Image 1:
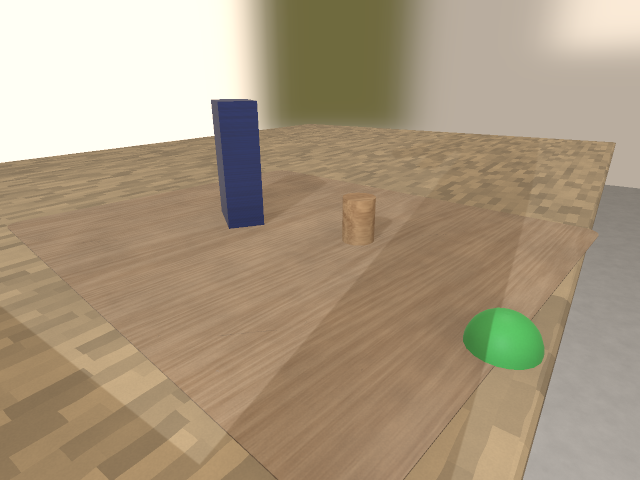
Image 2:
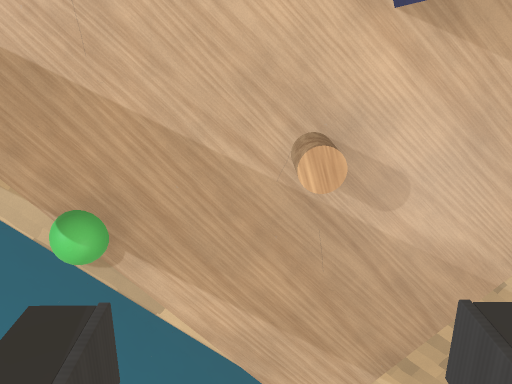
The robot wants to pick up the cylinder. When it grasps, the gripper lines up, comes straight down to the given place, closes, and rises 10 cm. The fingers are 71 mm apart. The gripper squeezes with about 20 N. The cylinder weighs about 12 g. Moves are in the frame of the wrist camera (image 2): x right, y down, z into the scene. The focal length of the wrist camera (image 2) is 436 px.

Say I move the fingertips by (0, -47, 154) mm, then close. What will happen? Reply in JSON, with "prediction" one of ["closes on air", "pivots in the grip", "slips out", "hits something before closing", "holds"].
{"prediction": "hits something before closing"}
